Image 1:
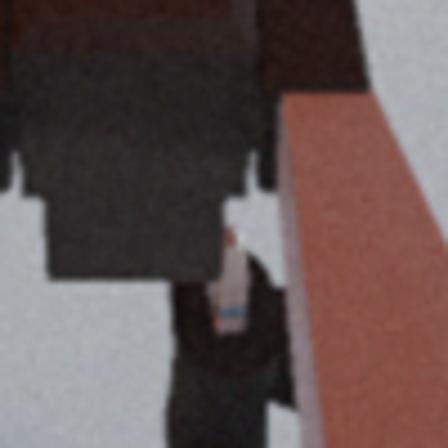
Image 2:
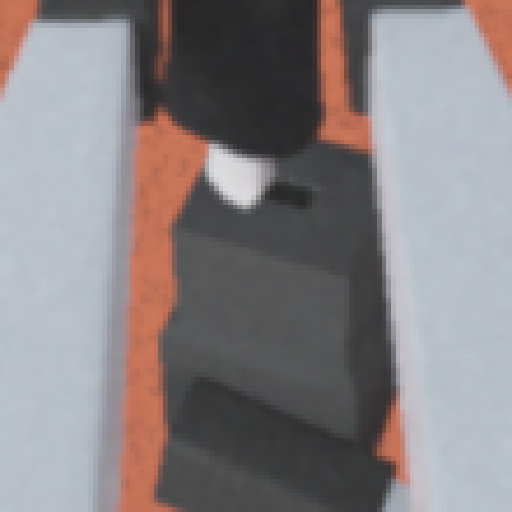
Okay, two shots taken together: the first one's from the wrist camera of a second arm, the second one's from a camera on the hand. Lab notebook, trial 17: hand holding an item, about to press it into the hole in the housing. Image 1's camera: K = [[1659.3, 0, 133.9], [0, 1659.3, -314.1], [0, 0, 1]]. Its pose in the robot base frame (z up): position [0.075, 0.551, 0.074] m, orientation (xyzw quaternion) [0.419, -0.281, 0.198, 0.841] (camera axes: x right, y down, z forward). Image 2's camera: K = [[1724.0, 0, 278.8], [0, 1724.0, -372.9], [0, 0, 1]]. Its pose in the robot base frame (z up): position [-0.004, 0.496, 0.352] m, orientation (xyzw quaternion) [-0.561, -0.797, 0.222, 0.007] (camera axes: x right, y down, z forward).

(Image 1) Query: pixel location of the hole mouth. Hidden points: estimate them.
(134, 193)
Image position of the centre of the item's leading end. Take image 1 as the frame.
(230, 235)
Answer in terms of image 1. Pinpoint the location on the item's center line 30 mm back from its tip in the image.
(218, 404)
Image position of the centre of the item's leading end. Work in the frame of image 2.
(239, 198)
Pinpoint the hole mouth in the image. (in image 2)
(285, 191)
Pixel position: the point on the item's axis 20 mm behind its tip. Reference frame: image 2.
(243, 37)
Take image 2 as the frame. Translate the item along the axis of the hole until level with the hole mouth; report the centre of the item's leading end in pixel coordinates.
(241, 261)
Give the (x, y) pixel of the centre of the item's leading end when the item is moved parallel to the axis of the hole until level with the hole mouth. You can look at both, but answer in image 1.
(234, 183)
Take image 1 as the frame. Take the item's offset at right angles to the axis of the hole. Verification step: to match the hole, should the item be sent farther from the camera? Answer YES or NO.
NO
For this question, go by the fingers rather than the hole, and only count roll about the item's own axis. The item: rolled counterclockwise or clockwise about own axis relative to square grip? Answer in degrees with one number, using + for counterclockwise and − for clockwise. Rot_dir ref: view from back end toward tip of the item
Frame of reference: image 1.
-31
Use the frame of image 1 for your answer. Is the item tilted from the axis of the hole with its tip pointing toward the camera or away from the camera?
away
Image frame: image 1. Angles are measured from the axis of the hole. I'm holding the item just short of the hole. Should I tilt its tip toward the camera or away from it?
Toward the camera.
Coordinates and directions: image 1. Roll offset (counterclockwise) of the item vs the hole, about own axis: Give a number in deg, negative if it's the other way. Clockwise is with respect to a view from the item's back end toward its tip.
-9
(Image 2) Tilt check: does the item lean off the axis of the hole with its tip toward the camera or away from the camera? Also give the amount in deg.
0°
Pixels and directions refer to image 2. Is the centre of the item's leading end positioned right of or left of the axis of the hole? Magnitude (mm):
left, 4.4 mm
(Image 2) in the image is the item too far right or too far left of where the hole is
too far left
